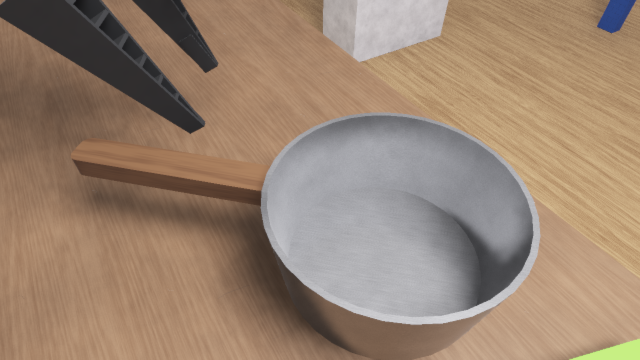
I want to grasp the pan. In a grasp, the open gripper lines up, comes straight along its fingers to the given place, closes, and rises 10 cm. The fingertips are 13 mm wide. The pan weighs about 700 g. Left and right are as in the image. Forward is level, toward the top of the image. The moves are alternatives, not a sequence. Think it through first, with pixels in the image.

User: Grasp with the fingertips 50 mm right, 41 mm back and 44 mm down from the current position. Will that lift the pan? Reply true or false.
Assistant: Open fingertips: [272, 144] and [269, 211]
Their height above the table: 19 mm
Way in: a finger hits the pan at [210, 170].
Answer: false

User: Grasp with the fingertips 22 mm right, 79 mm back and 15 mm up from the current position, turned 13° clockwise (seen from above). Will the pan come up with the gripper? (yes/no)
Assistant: Open fingertips: [190, 194] and [231, 114]
Their height above the table: 79 mm
Way in: clear.
Between the pads: nothing. They close 14 mm short of it.
Answer: no
